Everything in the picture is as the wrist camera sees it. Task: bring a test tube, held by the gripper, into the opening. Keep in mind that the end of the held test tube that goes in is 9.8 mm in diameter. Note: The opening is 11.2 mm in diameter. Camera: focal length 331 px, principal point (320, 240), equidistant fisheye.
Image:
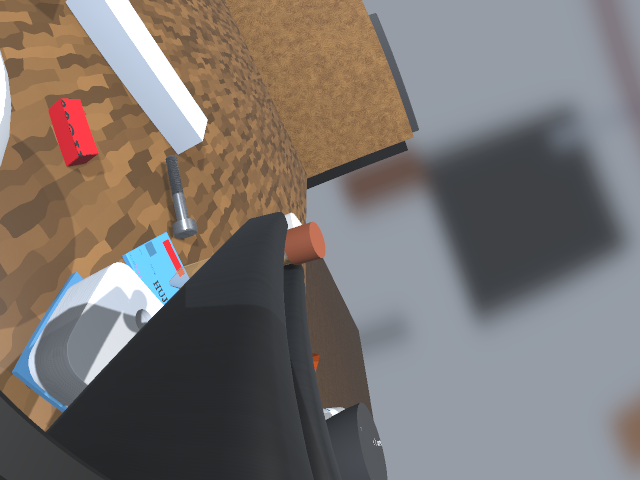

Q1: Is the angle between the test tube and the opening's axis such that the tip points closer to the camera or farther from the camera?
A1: farther
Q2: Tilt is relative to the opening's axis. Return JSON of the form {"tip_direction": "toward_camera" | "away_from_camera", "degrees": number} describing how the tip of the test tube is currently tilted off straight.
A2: {"tip_direction": "away_from_camera", "degrees": 10}
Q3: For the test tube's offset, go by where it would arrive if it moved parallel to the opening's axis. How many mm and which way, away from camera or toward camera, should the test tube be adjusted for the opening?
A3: 2.4 mm toward the camera.
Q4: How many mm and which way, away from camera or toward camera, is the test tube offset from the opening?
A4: 2.4 mm away from the camera.
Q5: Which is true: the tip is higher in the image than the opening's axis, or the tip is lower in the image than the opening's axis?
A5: higher
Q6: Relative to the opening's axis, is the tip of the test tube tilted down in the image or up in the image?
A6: up
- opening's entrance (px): (144, 321)
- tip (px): (171, 283)
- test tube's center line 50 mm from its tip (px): (273, 252)
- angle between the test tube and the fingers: 82°
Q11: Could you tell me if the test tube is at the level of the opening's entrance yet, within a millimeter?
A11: no
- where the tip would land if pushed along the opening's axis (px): (138, 296)
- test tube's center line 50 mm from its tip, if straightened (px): (279, 240)
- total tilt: 11°
